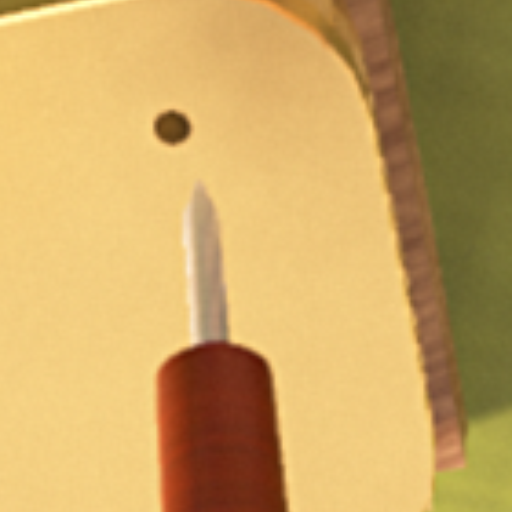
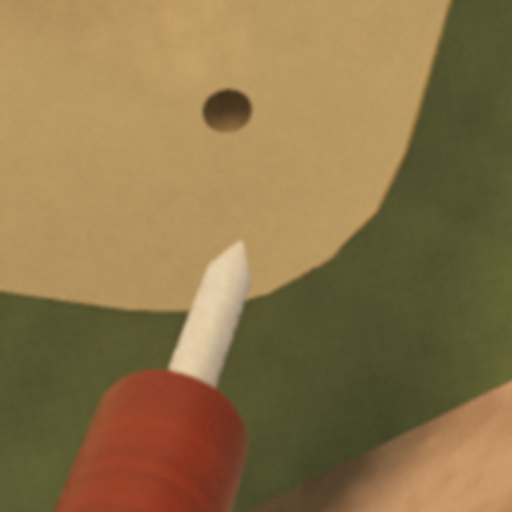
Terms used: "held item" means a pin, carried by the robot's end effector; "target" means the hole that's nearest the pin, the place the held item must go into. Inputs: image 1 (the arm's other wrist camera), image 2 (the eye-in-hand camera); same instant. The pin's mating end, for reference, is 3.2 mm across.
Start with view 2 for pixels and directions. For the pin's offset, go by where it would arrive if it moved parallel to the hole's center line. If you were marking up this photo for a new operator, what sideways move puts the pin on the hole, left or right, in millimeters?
Right, 1.1 mm

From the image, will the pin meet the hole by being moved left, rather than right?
No

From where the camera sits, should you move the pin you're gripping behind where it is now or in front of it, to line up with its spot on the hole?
In front

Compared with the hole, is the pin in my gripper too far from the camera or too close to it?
It's too far from the camera.

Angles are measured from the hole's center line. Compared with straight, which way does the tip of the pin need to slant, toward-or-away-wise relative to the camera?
Toward the camera

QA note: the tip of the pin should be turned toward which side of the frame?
Left

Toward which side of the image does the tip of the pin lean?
Right
